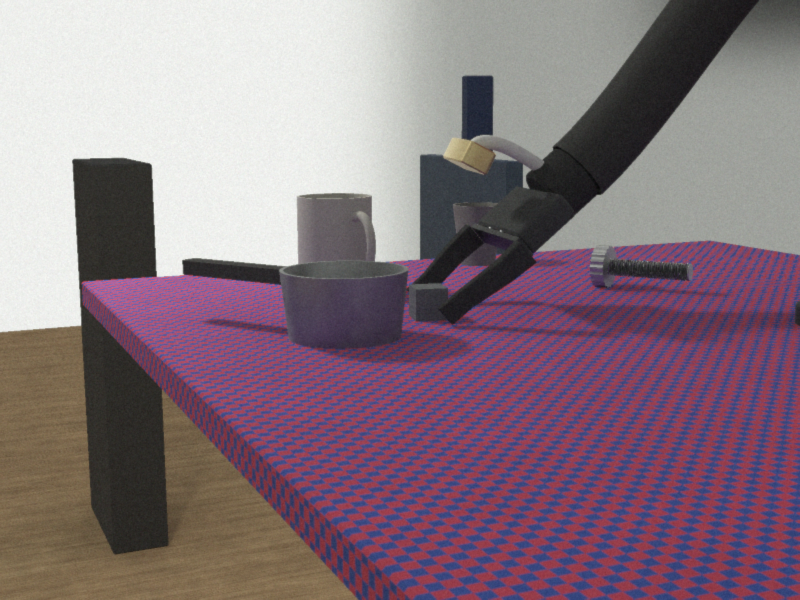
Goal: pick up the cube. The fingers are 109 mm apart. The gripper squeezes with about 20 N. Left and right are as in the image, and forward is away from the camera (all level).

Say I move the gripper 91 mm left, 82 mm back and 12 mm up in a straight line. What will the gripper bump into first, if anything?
The pan
